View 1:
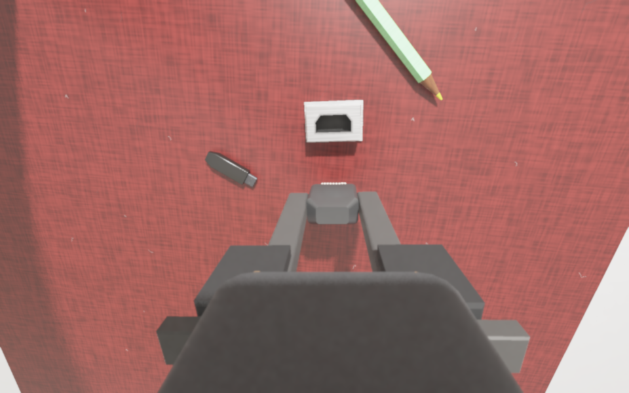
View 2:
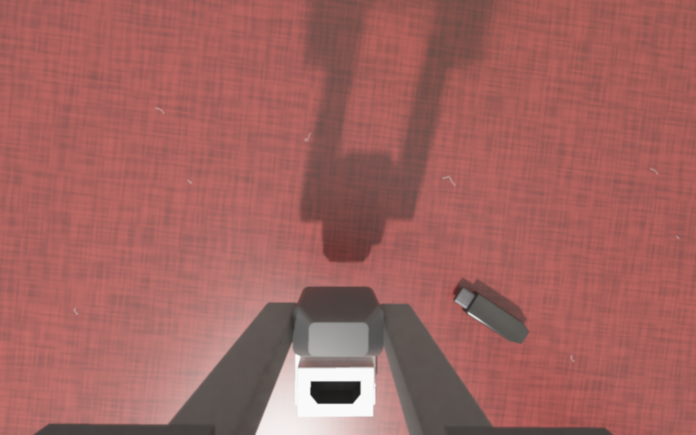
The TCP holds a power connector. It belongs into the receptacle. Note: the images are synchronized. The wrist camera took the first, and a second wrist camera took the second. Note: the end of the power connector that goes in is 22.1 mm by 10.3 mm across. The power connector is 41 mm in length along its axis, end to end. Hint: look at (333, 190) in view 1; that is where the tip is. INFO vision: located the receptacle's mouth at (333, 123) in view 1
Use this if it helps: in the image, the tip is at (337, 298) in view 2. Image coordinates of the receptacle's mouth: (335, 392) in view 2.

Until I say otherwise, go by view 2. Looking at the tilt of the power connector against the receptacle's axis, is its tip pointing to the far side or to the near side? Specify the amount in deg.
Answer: 0 deg

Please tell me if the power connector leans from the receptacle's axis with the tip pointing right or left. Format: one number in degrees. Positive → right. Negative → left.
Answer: 0

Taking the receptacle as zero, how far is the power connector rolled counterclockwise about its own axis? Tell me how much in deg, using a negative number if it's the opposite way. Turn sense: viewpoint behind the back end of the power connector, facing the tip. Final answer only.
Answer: 0

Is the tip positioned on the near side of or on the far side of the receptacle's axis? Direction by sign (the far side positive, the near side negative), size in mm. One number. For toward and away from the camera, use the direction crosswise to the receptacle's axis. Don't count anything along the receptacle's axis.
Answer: -42.2

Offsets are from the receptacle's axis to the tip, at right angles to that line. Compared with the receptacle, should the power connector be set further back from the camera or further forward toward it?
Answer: Further back
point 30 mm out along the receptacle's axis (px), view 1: (332, 129)
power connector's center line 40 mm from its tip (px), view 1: (332, 215)
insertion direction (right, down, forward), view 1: [0.08, -0.34, 0.94]
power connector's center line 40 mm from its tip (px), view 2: (338, 338)
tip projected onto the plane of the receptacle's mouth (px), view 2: (337, 296)
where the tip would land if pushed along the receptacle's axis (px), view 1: (333, 188)
